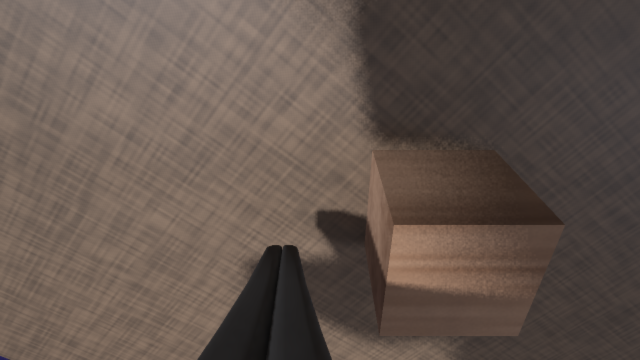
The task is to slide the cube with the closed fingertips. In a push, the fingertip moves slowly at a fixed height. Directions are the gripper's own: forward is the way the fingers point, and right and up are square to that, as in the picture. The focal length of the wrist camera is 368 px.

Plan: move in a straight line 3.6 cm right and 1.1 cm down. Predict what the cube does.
It slides, and turns counterclockwise by about 25° (seen from above).

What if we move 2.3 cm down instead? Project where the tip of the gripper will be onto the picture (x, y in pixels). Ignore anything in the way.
[288, 316]
